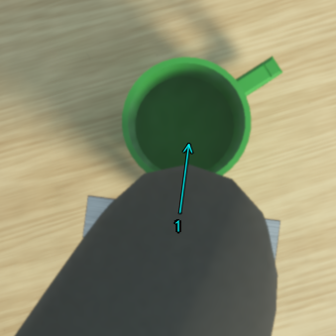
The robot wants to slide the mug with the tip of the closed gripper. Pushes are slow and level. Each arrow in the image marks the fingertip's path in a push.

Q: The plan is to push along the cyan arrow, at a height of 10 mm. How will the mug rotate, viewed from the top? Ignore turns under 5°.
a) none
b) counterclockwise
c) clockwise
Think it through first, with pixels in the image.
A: The push goes from (180, 212) to (188, 144).
In the image, it goes mostly up.
The center of mass is at (193, 119).
The push's line passes through the center of mass.
Pushing up, through the center of mass, slides it with almost no turn.
Answer: a
